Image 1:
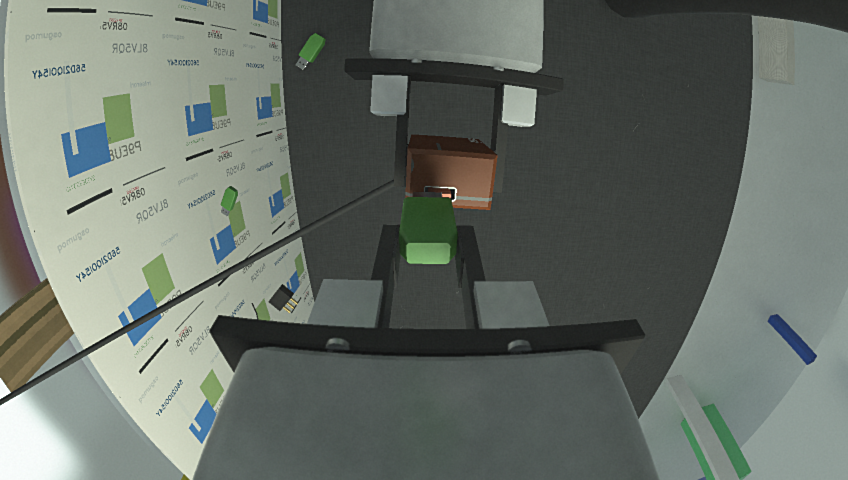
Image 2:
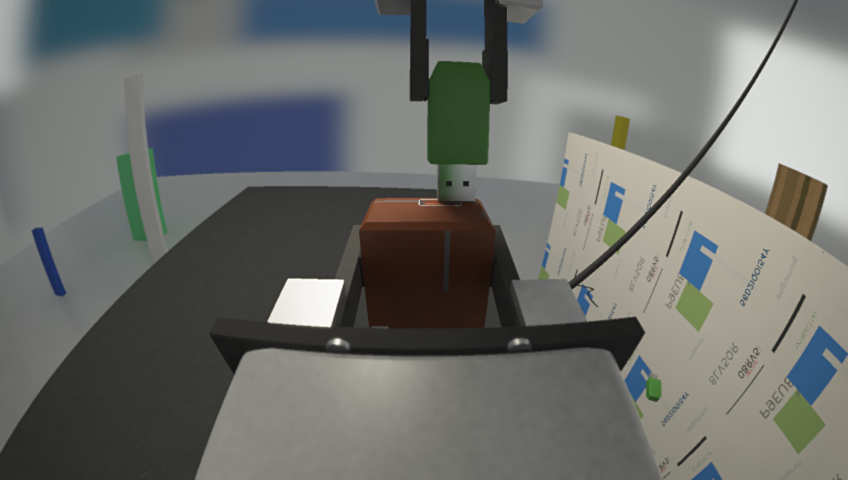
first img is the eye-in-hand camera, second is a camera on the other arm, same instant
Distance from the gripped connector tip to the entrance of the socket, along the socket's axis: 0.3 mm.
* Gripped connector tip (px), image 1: (427, 196)
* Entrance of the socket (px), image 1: (439, 193)
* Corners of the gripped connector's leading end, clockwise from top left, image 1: (412, 191), (441, 192), (441, 202), (412, 201)
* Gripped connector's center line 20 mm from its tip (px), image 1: (427, 218)
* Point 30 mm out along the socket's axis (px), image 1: (444, 220)
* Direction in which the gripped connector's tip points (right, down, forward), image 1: [0.00, -0.51, 0.86]
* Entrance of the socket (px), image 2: (440, 202)
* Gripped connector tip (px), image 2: (455, 200)
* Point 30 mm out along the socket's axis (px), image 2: (441, 106)
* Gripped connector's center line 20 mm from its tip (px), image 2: (457, 137)
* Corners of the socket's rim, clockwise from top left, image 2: (420, 199), (459, 200), (461, 205), (419, 205)
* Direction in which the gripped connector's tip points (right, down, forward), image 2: [0.00, 0.94, 0.34]
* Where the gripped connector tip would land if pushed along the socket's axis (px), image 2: (455, 201)
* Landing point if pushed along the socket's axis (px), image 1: (427, 196)

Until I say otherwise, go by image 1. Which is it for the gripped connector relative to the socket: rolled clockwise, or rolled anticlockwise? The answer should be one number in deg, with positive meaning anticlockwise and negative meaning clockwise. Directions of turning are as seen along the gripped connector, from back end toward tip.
3

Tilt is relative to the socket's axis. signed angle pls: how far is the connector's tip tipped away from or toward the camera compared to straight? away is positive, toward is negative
-5°

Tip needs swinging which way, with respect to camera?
Away from the camera.

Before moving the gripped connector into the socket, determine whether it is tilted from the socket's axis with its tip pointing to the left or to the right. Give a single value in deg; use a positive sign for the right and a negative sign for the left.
1

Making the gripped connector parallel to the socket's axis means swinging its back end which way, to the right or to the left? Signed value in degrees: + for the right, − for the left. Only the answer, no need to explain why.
1

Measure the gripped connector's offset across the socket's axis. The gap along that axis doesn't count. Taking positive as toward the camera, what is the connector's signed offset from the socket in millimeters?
-1 mm

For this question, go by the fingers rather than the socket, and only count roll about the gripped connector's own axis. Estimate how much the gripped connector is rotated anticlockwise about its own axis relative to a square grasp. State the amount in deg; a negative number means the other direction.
0

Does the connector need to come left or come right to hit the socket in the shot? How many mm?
Right, 5 mm

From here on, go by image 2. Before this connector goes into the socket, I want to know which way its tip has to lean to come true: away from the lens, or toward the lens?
Away from the lens

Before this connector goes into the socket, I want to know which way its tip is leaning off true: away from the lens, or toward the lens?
Toward the lens

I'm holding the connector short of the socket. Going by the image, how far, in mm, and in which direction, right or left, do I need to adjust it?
5 mm, left
